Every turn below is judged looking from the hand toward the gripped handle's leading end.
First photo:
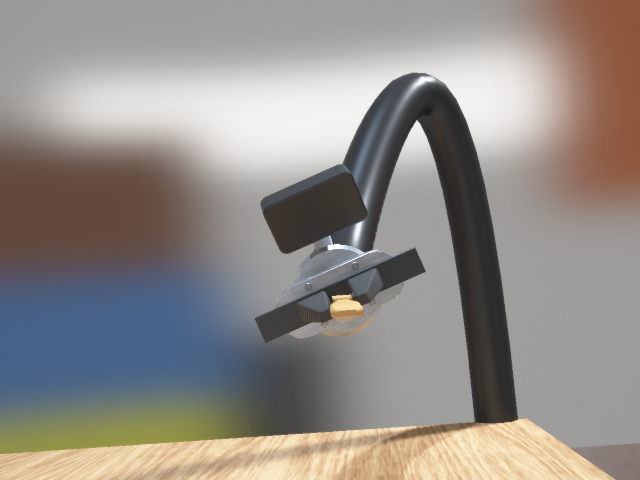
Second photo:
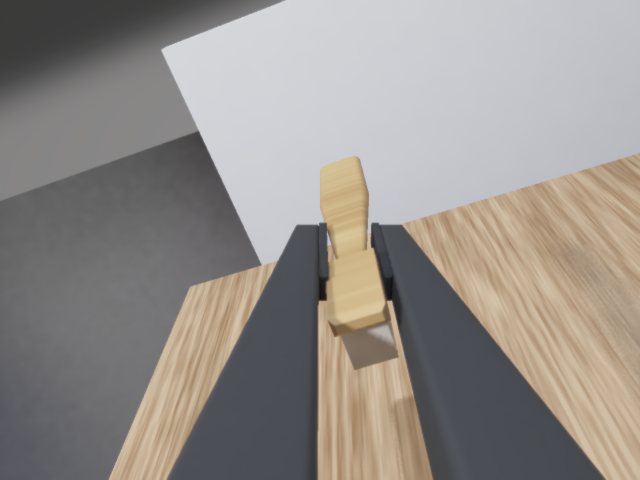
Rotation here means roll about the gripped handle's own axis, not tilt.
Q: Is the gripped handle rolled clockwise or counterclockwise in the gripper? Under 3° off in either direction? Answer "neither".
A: Counterclockwise
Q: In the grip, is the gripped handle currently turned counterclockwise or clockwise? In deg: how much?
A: Counterclockwise, 20°
